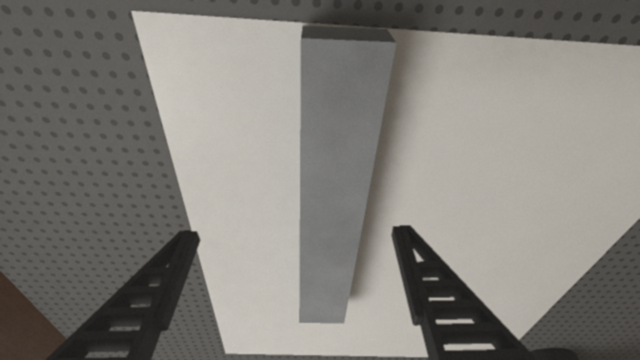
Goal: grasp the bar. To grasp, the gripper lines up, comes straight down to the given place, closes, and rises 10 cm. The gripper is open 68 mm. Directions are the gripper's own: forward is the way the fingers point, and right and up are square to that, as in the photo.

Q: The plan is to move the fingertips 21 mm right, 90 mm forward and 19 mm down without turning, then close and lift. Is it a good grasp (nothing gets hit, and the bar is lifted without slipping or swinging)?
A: Yes.
